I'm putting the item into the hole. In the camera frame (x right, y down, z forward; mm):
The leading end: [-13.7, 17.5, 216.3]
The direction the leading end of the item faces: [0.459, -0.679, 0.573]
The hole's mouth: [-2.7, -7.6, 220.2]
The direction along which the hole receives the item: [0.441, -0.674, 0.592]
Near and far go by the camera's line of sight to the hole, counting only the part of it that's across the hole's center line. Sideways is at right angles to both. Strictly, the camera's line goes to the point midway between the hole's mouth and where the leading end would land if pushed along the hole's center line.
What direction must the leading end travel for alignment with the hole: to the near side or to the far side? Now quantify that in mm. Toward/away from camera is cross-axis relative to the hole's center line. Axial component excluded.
12.8 mm to the near side
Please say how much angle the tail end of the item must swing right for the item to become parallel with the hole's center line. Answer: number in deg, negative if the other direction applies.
1
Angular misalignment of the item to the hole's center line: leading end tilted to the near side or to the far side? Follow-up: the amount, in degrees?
1° to the near side
